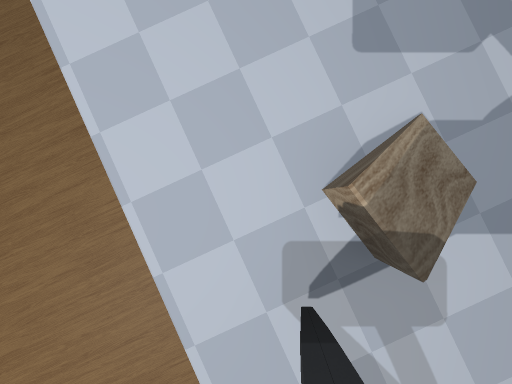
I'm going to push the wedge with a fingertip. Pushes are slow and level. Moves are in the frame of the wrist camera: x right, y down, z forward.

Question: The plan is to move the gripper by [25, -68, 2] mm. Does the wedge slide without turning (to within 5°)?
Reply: No.

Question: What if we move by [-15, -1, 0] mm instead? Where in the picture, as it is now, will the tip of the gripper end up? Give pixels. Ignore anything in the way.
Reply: [278, 308]

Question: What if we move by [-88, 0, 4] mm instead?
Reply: [146, 306]

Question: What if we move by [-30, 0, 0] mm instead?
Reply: [250, 310]
